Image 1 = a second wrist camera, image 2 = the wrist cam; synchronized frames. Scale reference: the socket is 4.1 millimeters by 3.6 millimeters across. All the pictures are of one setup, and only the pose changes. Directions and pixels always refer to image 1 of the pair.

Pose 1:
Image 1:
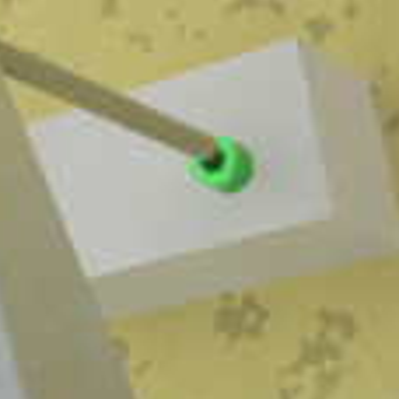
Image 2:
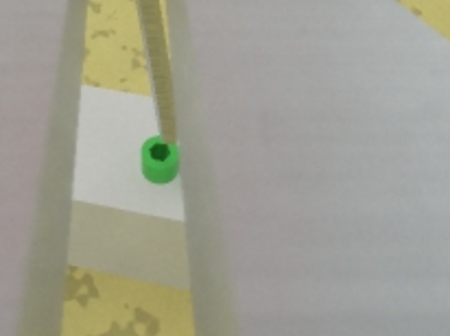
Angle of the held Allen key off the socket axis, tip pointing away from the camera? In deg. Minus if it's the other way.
-9

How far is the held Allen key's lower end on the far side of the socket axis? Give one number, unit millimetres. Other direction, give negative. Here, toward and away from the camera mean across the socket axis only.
-1.6

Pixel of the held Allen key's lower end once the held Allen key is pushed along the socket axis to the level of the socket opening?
(225, 156)

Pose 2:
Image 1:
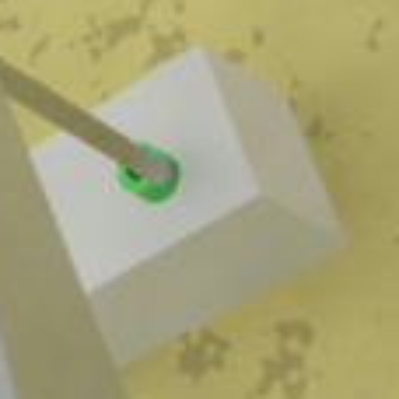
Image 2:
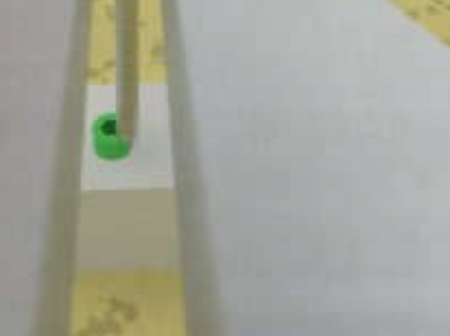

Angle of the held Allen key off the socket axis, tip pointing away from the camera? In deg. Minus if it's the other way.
1

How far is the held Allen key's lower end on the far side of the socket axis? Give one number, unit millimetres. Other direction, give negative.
-3.8

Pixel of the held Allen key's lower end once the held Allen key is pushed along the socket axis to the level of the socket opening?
(160, 173)

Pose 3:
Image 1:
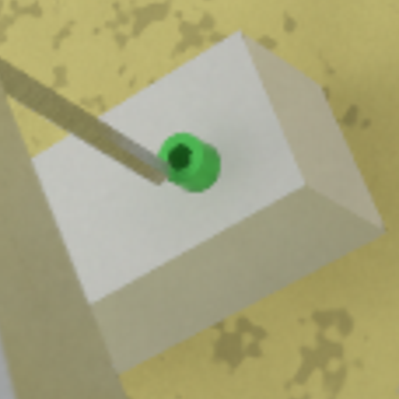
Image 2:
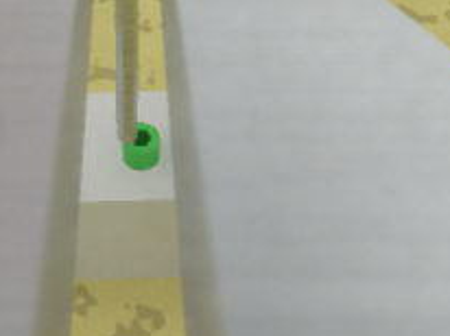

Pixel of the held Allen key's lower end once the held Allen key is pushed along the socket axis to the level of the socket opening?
(170, 178)
